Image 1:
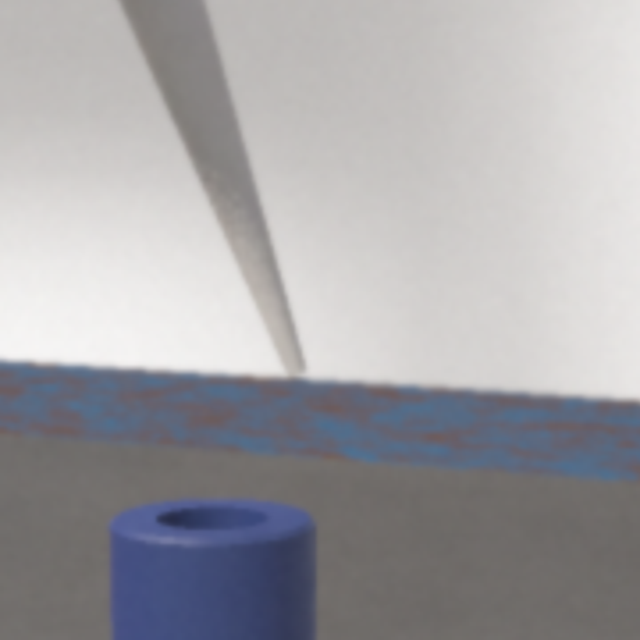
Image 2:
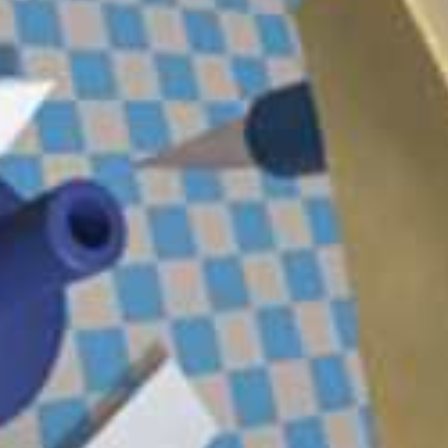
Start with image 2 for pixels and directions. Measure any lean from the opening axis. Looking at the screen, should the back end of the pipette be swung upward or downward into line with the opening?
upward
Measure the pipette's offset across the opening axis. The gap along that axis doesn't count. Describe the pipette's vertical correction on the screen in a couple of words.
Move it down
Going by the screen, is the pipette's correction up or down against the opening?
The correction is down on the screen.
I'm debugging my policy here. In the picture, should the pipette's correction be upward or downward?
Downward
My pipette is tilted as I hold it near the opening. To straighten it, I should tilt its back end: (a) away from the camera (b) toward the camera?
a
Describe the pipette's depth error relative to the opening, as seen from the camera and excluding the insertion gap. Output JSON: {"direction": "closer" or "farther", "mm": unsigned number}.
{"direction": "farther", "mm": 5}
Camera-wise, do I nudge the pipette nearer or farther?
nearer
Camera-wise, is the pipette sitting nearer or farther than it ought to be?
farther
